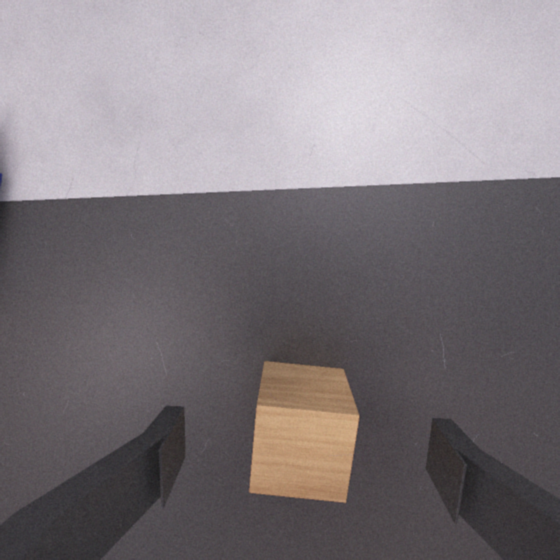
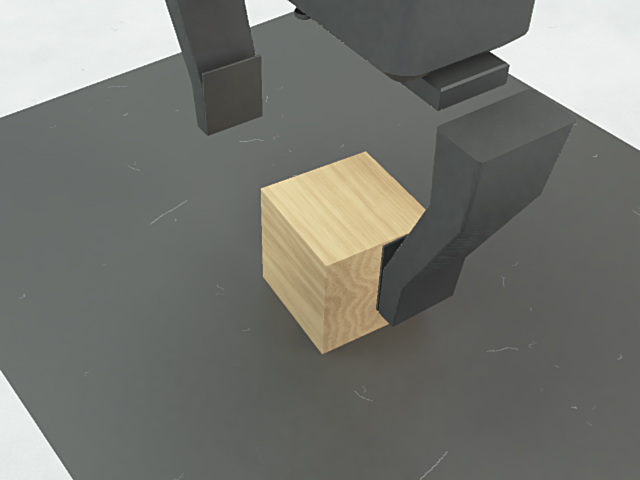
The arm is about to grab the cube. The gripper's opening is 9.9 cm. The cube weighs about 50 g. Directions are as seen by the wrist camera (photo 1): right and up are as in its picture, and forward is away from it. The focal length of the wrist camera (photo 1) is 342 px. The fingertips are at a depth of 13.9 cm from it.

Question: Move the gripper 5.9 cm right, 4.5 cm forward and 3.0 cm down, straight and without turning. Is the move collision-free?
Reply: No

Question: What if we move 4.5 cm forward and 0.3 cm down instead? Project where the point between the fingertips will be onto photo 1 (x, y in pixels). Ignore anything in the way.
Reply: (299, 403)

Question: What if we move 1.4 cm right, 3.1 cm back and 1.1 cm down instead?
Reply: (355, 516)
